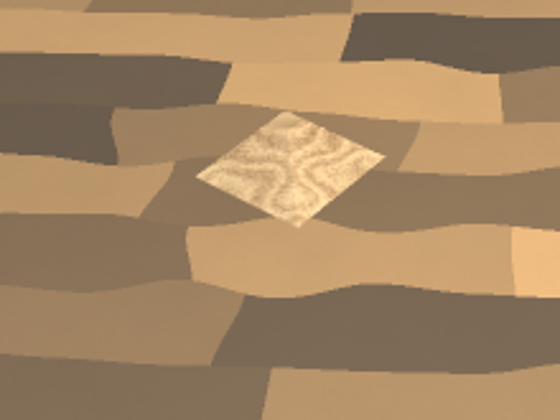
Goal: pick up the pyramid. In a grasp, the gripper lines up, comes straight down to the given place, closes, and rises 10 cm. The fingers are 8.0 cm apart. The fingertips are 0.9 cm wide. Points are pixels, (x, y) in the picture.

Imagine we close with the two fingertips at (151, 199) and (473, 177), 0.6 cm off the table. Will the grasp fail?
Yes.
